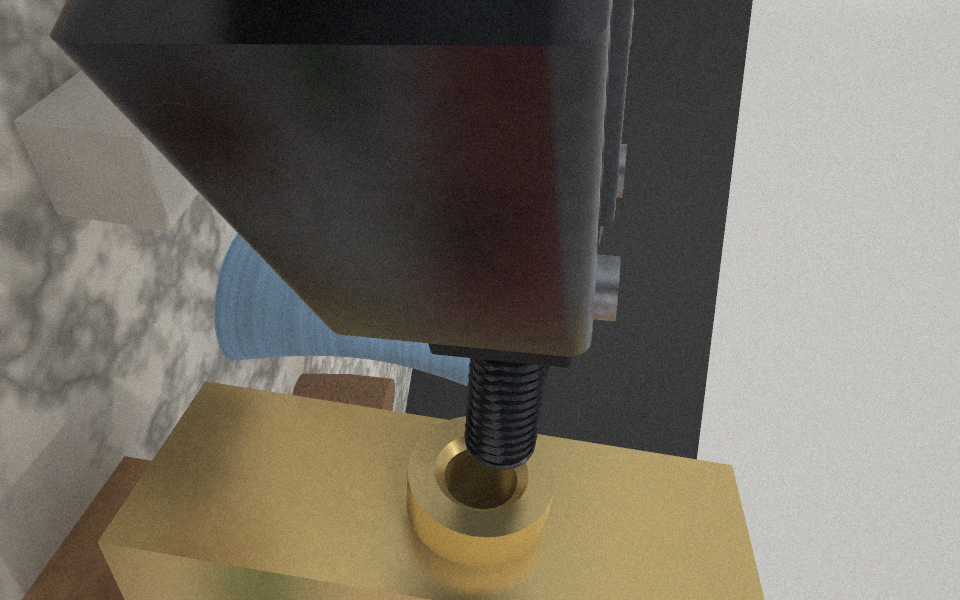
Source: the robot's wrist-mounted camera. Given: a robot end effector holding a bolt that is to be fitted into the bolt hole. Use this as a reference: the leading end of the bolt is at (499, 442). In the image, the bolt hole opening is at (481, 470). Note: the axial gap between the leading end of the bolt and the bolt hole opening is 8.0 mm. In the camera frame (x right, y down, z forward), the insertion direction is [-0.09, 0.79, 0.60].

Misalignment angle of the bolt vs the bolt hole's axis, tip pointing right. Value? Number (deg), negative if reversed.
2
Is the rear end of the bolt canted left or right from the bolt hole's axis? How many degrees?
2° left
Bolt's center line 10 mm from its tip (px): (504, 400)
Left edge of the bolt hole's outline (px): (445, 464)
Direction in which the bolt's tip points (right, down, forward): [-0.06, 0.79, 0.61]
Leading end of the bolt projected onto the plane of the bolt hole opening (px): (494, 473)
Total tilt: 2°
